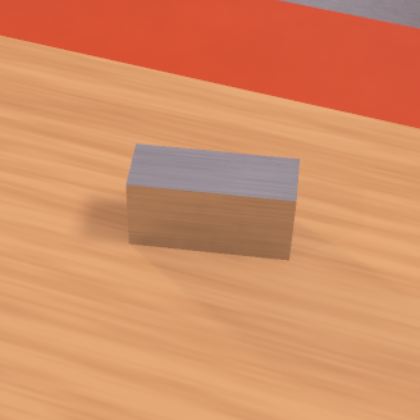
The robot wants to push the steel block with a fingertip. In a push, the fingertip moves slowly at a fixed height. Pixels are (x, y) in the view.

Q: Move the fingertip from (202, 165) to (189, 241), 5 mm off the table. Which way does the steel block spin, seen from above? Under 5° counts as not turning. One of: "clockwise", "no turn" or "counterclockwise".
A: counterclockwise
